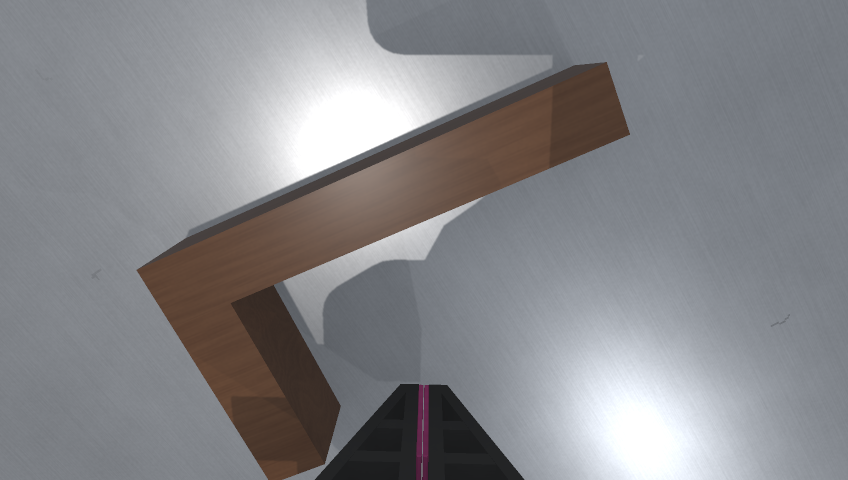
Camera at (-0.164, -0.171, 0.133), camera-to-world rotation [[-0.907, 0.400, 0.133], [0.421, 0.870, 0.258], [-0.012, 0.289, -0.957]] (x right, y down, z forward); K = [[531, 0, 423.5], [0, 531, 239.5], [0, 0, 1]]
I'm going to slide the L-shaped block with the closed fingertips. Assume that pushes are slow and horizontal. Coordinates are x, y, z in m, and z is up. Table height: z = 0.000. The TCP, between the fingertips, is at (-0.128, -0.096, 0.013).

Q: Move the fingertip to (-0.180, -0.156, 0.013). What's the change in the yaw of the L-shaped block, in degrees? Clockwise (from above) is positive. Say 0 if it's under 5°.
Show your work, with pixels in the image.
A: The push goes from (423, 412) to (524, 110).
In the image, it goes mostly up.
The center of mass is at (341, 251).
The push's line passes right of the center of mass.
Pushing up, right of the center of mass, turns it counterclockwise.
Answer: -18
